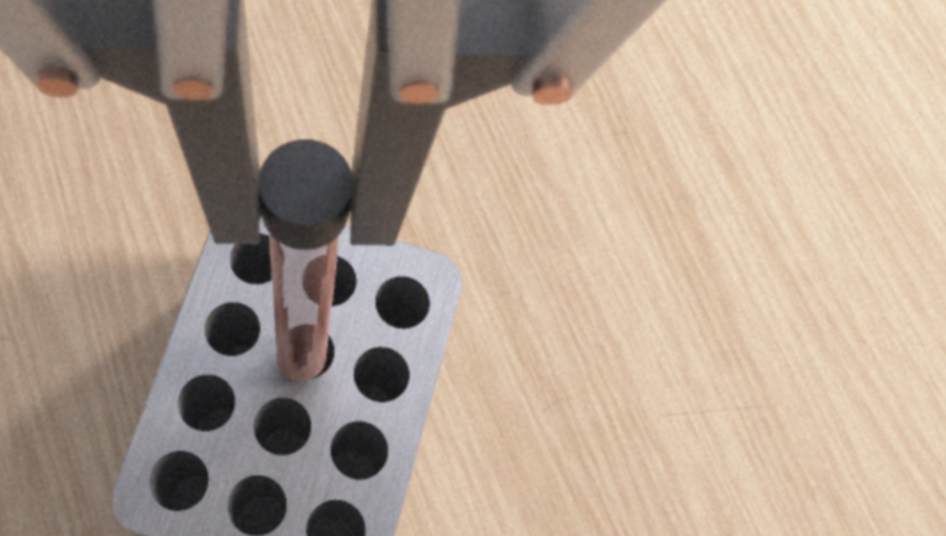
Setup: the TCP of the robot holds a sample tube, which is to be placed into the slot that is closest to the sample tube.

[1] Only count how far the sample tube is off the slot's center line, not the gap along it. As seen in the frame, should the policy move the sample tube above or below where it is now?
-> Above
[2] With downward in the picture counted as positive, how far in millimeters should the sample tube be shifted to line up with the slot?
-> -2.3 mm
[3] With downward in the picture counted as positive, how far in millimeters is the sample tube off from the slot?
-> +2.3 mm
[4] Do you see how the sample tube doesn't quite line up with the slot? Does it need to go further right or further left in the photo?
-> It needs to go further right.
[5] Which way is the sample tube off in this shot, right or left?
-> It's off to the left.
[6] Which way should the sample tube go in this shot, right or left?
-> It should go right.
